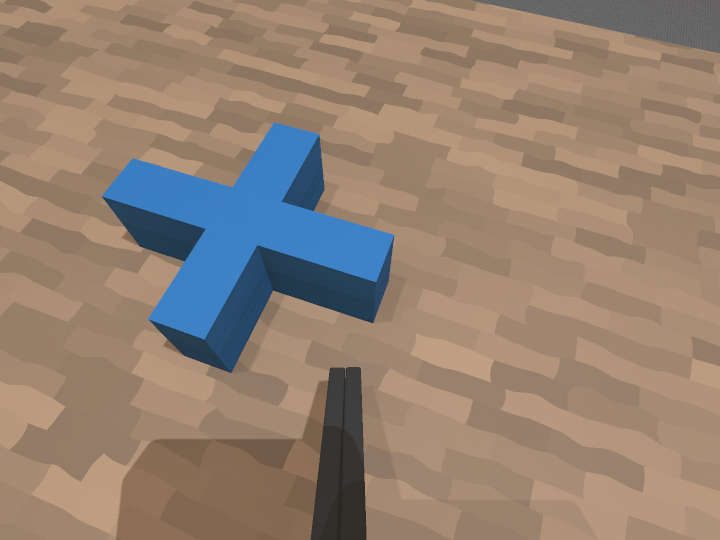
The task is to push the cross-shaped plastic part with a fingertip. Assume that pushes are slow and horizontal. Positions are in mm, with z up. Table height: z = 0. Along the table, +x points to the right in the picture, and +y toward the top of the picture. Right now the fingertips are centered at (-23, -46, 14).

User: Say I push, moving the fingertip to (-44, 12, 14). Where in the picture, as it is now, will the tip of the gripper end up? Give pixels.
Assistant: (290, 242)

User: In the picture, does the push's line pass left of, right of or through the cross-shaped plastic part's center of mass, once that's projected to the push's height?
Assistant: Right of it

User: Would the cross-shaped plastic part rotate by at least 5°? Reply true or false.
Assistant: true
